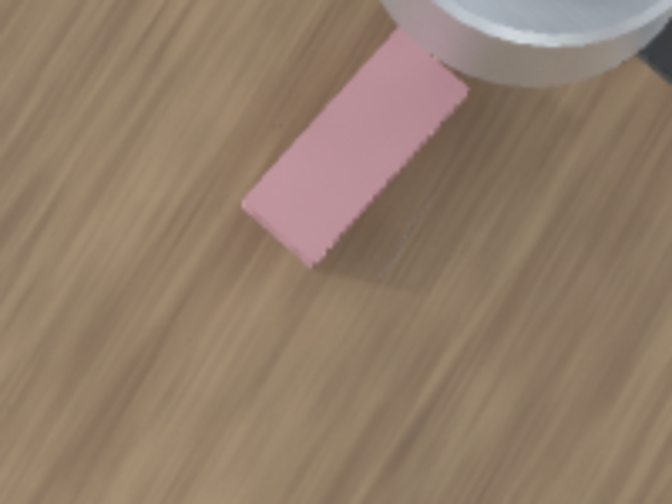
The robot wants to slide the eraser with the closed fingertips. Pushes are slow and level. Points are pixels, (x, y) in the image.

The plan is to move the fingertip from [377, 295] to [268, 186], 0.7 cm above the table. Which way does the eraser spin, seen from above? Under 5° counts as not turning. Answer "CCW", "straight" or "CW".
CW
